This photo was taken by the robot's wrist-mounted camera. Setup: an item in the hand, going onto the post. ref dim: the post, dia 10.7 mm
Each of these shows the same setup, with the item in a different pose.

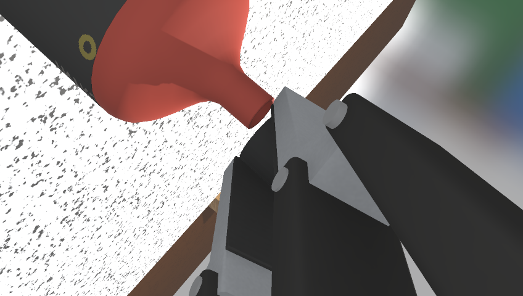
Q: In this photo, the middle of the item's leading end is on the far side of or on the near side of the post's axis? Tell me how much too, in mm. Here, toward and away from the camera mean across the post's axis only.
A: 5.3 mm to the far side
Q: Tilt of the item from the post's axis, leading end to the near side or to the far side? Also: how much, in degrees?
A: 1° to the near side

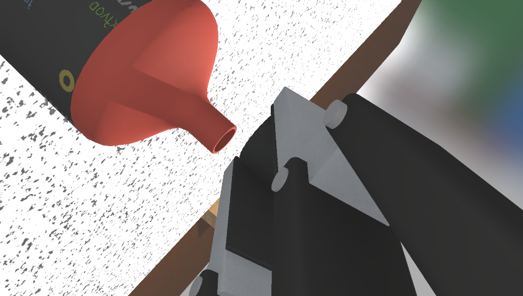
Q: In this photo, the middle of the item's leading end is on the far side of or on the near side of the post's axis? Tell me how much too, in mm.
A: 6.8 mm to the near side
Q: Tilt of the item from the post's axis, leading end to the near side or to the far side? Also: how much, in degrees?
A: 0°

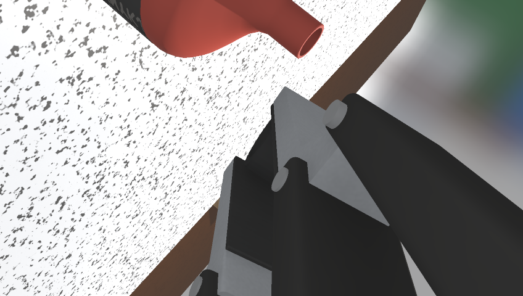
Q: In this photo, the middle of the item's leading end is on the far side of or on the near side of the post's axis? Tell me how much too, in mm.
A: 4.4 mm to the far side
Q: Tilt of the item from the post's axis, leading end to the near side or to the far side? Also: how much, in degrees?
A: 19° to the near side

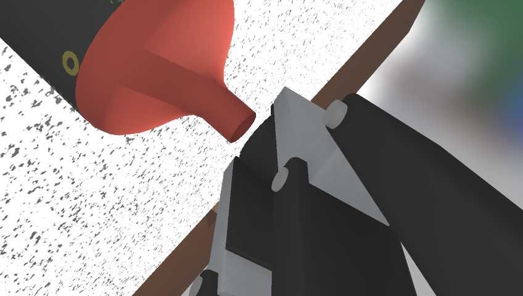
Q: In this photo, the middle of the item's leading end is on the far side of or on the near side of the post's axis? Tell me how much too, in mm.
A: 4.2 mm to the far side
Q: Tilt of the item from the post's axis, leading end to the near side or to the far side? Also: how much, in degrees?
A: 1° to the far side

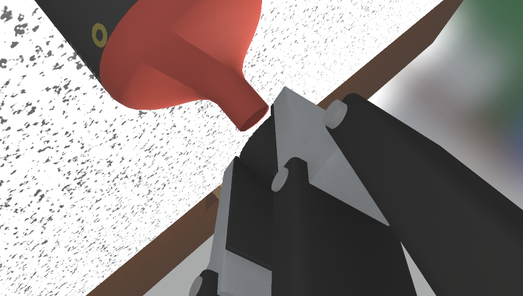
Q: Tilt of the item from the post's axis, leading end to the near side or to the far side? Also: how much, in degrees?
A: 0°

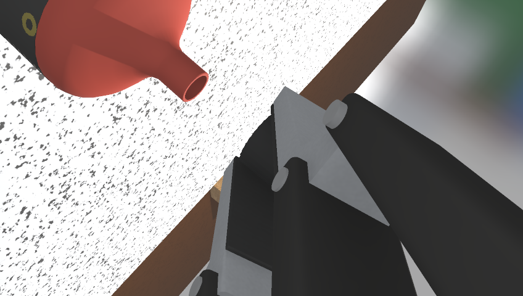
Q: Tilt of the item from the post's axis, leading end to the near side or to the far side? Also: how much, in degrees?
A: 1° to the far side

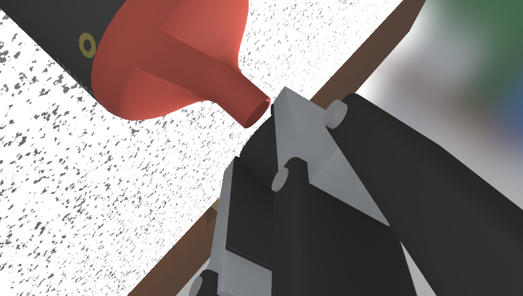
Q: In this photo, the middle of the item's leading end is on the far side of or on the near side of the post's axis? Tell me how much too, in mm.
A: 4.0 mm to the far side
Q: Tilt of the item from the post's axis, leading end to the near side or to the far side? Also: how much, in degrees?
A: 0°

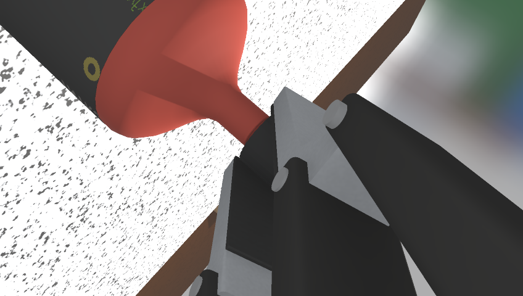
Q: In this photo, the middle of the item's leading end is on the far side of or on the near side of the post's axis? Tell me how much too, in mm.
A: 0.0 mm
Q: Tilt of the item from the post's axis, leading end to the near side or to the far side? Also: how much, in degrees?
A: 0°
